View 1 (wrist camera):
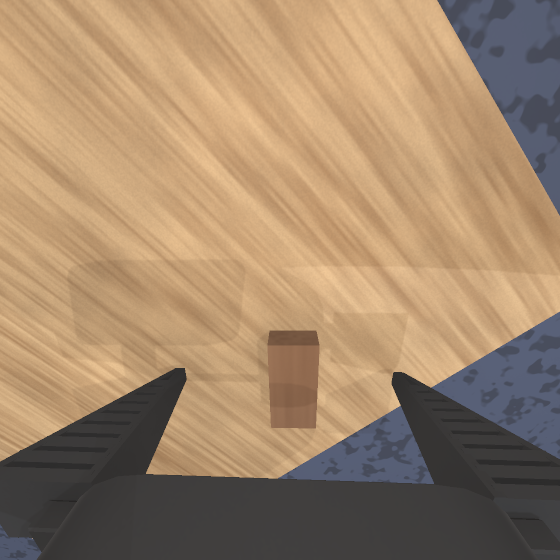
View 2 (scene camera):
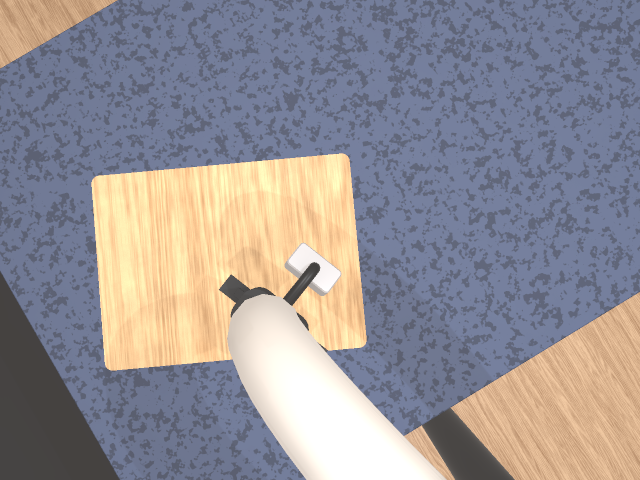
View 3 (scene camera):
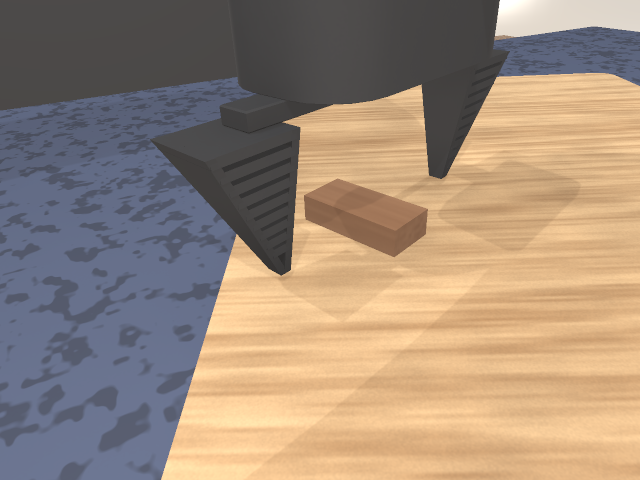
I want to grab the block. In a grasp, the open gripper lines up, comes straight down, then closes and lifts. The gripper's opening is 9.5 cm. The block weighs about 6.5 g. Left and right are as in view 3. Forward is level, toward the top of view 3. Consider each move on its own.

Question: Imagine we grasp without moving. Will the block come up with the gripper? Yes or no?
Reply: Yes

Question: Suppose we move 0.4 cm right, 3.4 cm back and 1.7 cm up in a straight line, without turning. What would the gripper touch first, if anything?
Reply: Nothing

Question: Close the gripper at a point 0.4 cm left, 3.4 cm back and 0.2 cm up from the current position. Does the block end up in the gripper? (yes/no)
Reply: no

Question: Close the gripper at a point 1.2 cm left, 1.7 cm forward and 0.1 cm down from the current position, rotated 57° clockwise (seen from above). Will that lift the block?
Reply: No

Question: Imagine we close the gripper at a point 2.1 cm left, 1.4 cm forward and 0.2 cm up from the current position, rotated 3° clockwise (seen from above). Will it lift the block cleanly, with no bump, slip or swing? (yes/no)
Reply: yes
